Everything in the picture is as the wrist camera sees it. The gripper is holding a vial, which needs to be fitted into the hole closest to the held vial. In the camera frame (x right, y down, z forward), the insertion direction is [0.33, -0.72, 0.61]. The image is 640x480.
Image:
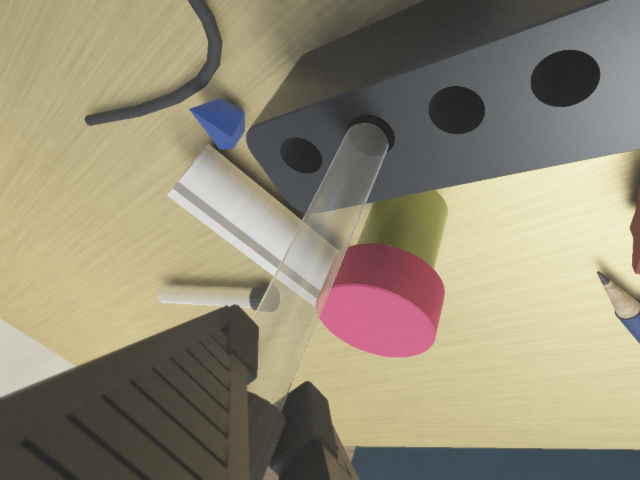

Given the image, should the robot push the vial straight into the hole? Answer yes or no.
Yes. It's lined up and straight, so slide it straight in.
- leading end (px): (367, 139)
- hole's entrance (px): (370, 135)
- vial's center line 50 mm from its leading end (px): (297, 293)
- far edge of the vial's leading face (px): (361, 153)
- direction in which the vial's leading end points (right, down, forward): [0.33, -0.72, 0.61]
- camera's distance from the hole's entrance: 13.1 cm
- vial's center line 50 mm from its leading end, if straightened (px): (297, 293)
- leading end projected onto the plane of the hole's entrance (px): (369, 136)
